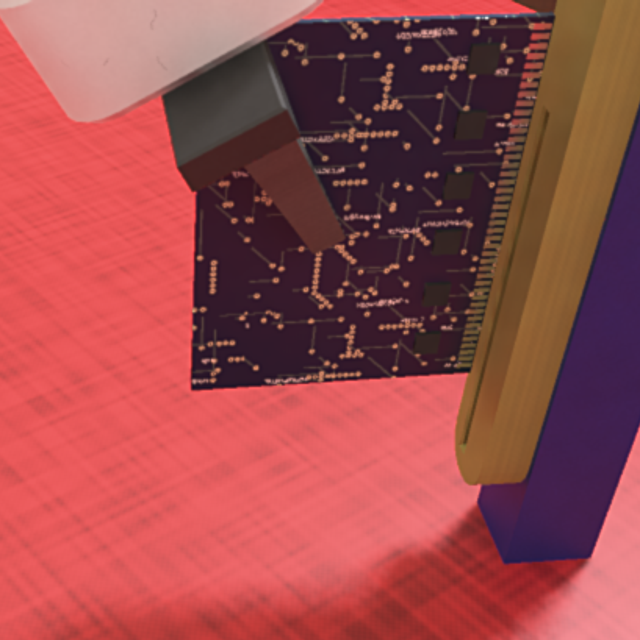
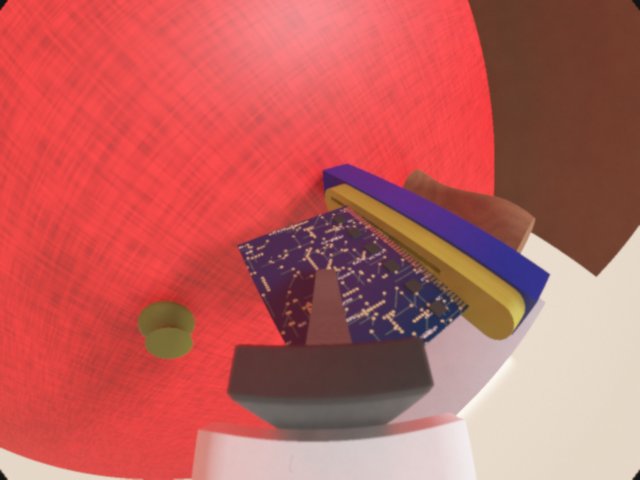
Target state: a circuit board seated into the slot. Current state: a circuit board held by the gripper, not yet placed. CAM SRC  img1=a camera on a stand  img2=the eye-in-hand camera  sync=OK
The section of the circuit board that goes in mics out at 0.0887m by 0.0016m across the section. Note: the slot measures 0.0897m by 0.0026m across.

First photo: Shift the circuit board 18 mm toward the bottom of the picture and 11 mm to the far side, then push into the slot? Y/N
No. Roll the circuit board 3° counterclockwise, as seen from its rear end. Then make that move, and push it straight in.
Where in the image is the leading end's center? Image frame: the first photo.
[507, 213]
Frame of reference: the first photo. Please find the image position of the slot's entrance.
[499, 298]
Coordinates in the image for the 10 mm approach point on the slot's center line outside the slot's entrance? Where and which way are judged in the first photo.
[457, 299]
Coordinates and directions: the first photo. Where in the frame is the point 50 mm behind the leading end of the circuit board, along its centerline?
[278, 224]
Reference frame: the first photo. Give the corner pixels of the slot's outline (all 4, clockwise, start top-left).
[542, 114], [546, 120], [464, 447], [461, 440]
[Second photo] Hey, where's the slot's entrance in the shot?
[374, 227]
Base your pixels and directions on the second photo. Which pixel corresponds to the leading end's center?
[399, 247]
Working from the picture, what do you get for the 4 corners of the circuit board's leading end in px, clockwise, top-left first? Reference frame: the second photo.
[349, 206], [465, 302], [464, 304], [349, 209]
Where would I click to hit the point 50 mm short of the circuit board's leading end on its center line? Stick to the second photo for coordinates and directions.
[307, 291]
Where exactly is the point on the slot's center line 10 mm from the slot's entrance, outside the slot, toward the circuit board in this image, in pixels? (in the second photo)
[360, 233]
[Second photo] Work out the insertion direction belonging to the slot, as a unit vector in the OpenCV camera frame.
[0.85, -0.36, 0.38]
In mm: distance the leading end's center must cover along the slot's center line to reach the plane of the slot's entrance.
3 mm
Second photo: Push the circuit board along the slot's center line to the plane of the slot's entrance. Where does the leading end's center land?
[402, 245]
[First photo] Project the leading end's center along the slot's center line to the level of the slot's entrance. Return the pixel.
[518, 213]
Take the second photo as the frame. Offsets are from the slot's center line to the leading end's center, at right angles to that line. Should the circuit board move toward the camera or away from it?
away
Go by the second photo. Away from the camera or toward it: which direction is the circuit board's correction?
Away from the camera.
